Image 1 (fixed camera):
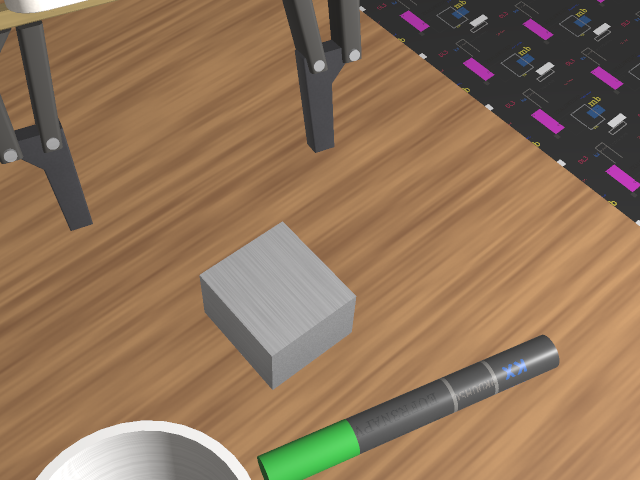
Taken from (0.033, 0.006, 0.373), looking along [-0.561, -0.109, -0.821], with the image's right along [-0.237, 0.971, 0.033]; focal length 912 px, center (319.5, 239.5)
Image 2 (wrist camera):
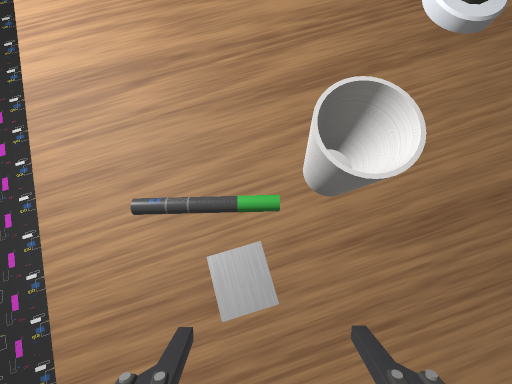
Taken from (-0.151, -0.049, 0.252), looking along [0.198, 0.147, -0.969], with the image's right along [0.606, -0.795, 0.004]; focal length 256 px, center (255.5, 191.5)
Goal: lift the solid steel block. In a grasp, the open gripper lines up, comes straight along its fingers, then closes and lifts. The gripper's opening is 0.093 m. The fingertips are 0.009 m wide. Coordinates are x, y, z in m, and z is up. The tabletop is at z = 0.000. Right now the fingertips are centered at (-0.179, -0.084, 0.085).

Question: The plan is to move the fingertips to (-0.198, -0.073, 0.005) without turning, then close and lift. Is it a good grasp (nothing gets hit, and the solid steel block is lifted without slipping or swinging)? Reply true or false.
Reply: false

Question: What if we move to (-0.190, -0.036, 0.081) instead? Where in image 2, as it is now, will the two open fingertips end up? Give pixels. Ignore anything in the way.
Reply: (124, 295) and (273, 294)

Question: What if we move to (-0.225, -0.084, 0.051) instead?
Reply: (161, 378) and (297, 377)

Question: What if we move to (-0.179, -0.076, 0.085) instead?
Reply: (182, 324) and (339, 323)

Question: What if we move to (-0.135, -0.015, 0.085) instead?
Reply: (157, 206) and (298, 205)

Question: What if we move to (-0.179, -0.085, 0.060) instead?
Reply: (202, 323) and (338, 322)

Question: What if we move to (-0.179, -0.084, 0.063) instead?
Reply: (201, 324) and (339, 323)

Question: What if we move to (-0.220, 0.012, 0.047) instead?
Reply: (74, 281) and (196, 280)

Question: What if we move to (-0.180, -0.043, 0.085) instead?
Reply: (141, 289) and (293, 288)
